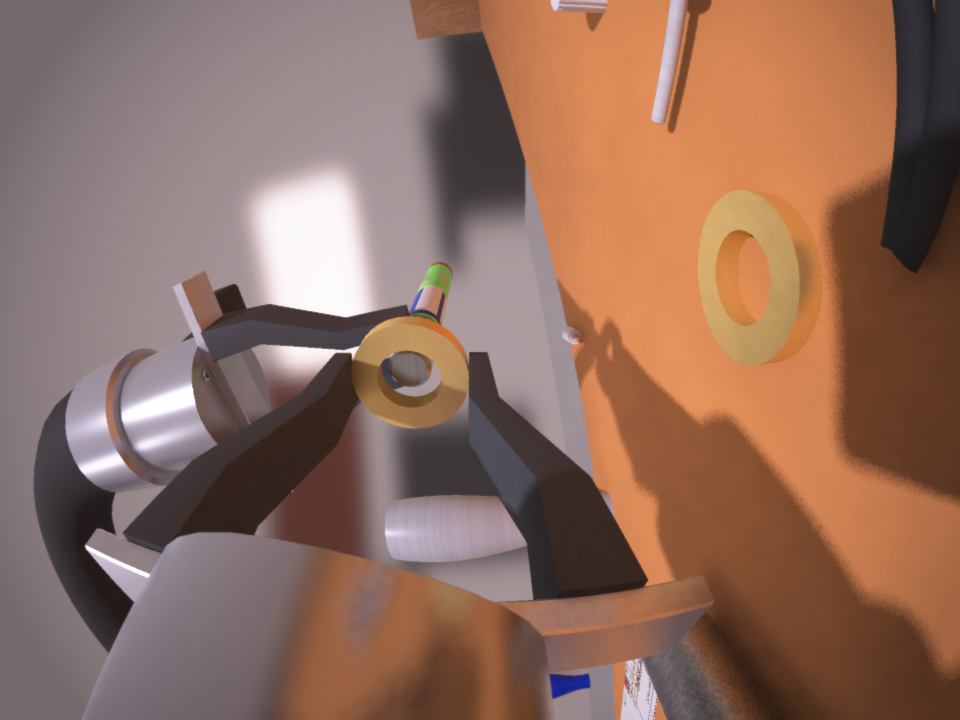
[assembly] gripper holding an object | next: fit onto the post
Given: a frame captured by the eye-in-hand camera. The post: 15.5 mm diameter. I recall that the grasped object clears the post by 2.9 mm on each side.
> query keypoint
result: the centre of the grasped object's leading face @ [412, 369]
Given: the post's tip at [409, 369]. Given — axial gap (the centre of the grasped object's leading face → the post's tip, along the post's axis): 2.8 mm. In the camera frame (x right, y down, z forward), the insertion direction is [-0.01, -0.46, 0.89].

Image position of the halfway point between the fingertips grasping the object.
[410, 376]
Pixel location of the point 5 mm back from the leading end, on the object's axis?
[409, 377]
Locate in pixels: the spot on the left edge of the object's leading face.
[357, 353]
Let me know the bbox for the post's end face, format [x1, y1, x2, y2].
[391, 353, 427, 385]
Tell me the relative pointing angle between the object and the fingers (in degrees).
1°
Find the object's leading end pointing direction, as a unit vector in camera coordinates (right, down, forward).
[-0.01, -0.47, 0.88]
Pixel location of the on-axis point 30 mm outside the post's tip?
[394, 420]
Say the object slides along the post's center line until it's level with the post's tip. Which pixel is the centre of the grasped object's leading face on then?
[413, 366]
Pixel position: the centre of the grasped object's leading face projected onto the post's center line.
[408, 373]
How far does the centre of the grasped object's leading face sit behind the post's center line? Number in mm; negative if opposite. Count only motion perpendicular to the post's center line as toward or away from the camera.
-1.9
